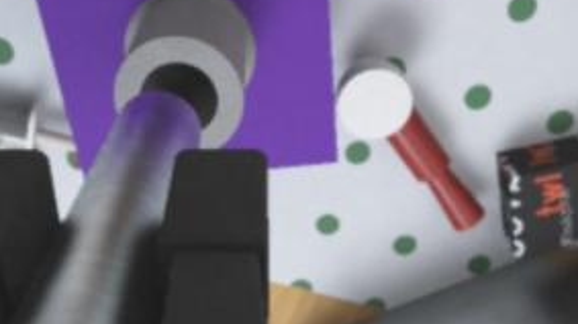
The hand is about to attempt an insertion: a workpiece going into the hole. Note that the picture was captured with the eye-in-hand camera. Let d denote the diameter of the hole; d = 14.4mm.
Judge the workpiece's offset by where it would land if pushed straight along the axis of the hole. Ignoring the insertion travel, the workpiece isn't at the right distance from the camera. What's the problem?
It's too close to the camera.
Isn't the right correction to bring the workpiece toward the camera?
No
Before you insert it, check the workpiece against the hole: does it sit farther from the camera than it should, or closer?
Closer
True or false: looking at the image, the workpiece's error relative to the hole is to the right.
False
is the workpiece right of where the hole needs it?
no
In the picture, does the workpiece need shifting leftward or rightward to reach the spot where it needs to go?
It needs shifting rightward.
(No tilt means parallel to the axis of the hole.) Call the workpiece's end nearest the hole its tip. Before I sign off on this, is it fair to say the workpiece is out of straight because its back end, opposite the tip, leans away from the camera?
No
